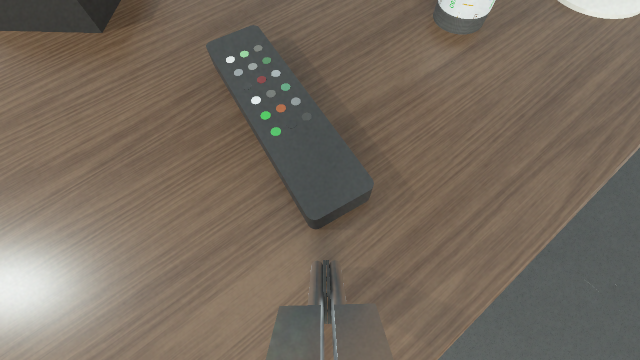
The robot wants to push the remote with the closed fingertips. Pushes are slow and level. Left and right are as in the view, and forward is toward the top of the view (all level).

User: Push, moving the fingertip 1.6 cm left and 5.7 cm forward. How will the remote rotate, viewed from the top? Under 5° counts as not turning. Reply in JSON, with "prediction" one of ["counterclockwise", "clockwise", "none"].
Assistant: {"prediction": "none"}

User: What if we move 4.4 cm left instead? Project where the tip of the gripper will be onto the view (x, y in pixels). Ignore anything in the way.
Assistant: (249, 273)

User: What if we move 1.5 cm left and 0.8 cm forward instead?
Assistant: (301, 259)

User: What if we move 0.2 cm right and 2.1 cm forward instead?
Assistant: (330, 237)

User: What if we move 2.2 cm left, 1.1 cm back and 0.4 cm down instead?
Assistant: (287, 294)

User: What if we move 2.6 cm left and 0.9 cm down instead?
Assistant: (282, 276)

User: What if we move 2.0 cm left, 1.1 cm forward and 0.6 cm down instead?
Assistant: (292, 257)
